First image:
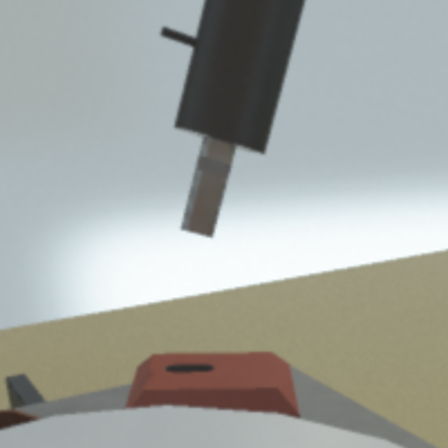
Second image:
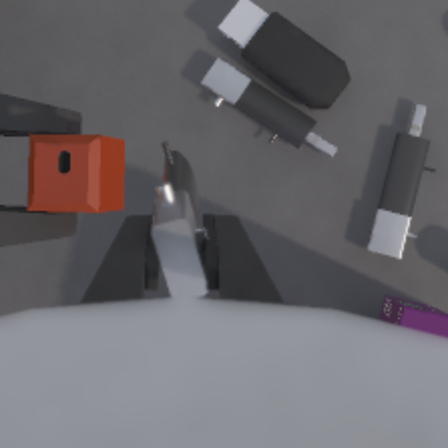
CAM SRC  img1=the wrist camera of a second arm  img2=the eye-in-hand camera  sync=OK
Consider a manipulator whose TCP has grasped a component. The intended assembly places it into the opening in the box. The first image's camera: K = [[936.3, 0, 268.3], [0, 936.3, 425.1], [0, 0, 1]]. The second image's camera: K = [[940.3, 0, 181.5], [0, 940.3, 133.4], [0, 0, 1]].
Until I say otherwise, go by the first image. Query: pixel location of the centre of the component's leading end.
(196, 234)
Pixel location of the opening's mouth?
(189, 368)
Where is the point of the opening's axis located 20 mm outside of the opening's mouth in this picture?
(183, 191)
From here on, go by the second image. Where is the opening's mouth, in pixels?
(64, 162)
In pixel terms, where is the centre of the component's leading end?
(180, 164)
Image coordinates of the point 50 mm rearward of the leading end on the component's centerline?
(180, 237)
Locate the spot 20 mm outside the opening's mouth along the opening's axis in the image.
(39, 160)
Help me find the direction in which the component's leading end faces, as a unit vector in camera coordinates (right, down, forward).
[0.00, -0.23, 0.97]
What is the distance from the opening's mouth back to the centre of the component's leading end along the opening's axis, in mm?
10.3 mm
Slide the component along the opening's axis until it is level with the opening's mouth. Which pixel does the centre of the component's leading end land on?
(187, 165)
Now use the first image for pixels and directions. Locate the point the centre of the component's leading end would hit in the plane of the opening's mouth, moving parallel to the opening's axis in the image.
(198, 305)
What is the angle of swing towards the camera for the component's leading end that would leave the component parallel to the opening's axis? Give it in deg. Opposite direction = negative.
-8
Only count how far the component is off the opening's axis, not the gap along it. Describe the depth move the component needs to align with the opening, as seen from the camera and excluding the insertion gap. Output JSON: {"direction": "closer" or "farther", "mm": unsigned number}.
{"direction": "closer", "mm": 30.2}
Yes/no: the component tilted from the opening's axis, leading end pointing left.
yes
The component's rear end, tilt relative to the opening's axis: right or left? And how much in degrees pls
right, 16°
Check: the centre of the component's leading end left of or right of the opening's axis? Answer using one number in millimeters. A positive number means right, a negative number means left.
1.5
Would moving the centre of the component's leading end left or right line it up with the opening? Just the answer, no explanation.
left
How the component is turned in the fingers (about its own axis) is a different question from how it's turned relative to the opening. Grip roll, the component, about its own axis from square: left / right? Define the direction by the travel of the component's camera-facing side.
right
